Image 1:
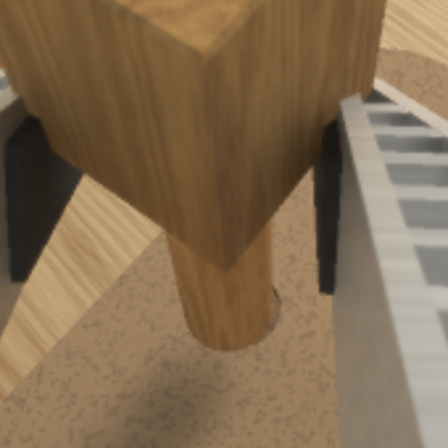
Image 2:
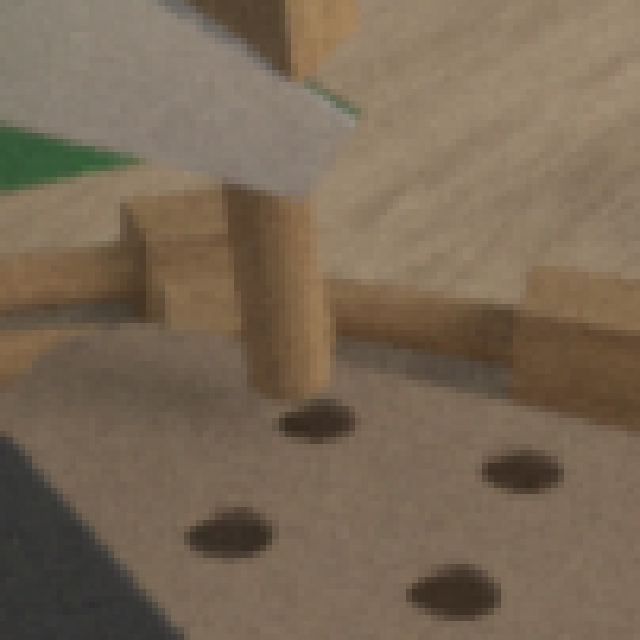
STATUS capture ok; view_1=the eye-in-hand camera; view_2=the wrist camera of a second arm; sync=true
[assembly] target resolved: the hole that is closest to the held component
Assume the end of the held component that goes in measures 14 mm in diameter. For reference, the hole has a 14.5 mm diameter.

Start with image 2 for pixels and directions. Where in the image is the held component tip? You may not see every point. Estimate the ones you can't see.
(290, 385)
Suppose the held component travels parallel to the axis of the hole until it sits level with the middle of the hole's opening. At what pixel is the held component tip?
(289, 418)
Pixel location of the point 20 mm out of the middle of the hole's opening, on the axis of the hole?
(319, 316)
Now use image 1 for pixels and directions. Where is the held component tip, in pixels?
(229, 311)
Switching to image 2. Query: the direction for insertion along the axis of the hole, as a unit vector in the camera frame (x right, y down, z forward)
[-0.02, 0.82, 0.57]
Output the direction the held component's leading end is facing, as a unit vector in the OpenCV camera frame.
[0.11, 0.81, 0.58]
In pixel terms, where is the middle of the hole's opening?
(314, 419)
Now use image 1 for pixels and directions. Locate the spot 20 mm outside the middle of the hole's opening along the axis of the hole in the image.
(235, 243)
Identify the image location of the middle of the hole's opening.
(237, 307)
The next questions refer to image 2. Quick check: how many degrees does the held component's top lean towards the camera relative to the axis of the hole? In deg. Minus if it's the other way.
1
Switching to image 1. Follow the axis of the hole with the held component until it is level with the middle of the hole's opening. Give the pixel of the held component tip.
(230, 330)
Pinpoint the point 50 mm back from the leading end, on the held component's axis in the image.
(211, 158)
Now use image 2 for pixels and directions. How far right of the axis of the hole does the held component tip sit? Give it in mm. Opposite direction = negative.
-4
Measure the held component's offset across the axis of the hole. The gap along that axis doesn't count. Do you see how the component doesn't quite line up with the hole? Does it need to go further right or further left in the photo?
It needs to go further right.
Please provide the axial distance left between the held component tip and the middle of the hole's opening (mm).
7 mm
